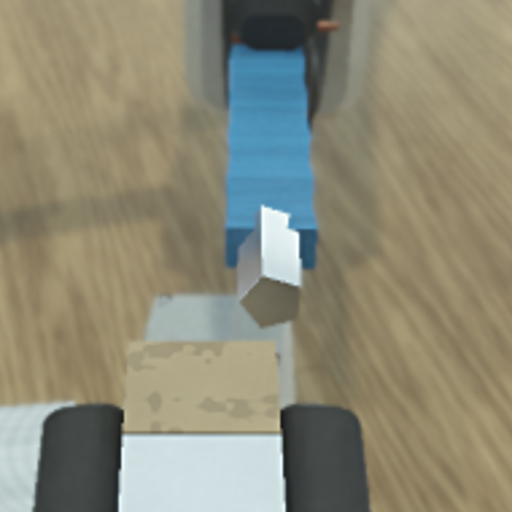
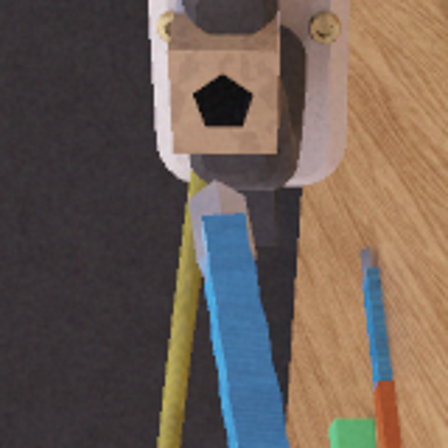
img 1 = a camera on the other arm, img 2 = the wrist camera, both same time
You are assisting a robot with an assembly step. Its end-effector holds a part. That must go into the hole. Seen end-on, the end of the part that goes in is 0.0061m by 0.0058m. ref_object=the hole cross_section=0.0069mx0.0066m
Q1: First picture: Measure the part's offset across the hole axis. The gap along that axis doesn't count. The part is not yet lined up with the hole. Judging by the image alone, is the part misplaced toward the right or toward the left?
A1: Toward the right
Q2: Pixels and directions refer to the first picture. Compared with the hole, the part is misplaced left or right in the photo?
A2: Right
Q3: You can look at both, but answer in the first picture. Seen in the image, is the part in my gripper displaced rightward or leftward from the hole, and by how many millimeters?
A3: Rightward, 6.5 mm
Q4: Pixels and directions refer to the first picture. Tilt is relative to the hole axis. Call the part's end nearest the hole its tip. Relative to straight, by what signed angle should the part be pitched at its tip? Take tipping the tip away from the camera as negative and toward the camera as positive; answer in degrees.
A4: -8°
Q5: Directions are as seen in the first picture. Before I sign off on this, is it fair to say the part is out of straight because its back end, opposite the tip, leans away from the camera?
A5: Yes
